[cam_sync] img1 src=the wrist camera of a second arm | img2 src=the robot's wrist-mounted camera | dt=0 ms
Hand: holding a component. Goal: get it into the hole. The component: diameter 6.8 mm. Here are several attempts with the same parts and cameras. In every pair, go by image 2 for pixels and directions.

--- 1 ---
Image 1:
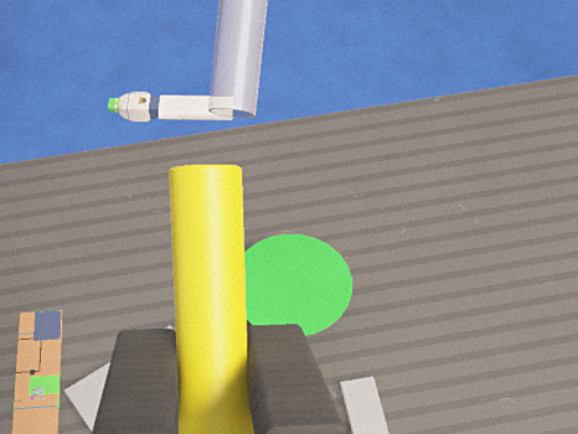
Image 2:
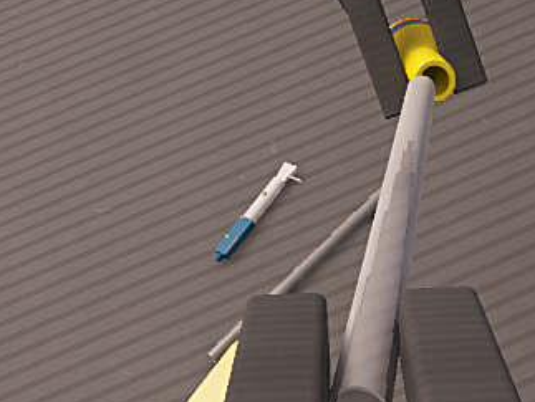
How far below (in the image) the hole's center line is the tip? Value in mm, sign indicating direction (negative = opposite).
1.2
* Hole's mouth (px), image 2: (434, 80)
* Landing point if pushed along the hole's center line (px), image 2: (419, 86)

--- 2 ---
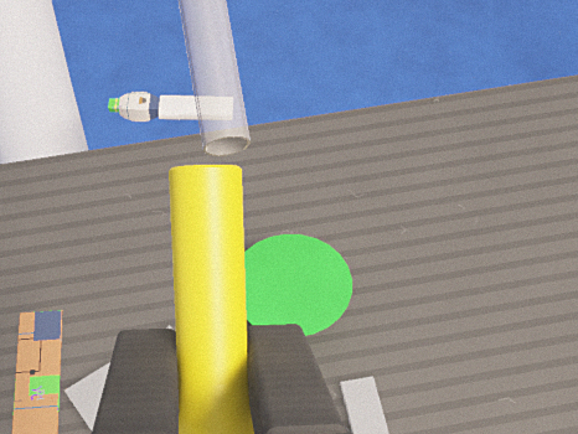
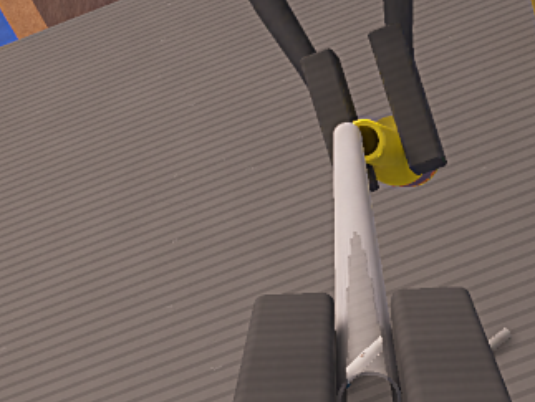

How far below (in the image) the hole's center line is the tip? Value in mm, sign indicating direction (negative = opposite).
-0.9
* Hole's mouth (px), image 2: (364, 140)
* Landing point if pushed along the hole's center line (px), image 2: (349, 137)

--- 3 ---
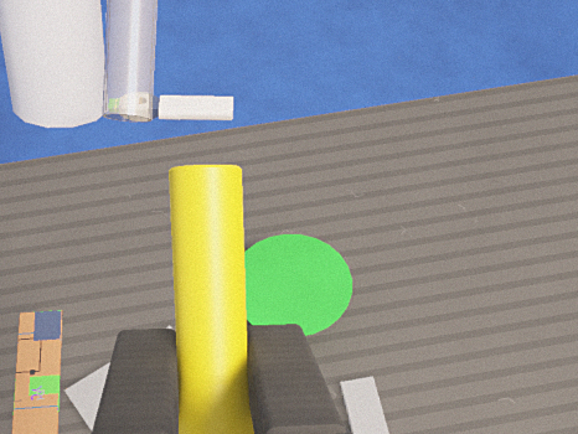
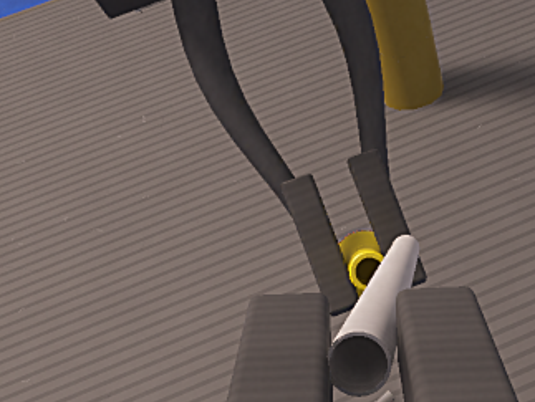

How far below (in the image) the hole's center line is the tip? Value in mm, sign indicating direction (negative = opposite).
-6.1
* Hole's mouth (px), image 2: (369, 271)
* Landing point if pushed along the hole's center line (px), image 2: (404, 247)

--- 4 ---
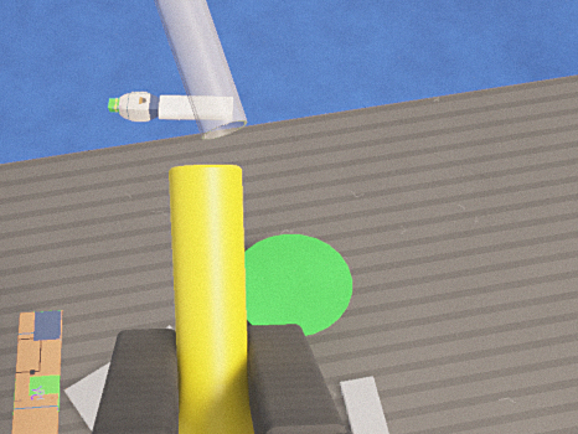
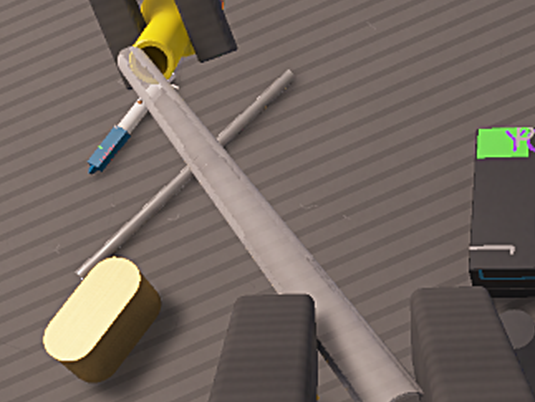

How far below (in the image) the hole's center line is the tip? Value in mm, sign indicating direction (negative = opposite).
-1.3
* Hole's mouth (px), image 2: (152, 62)
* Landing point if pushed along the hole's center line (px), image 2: (136, 56)
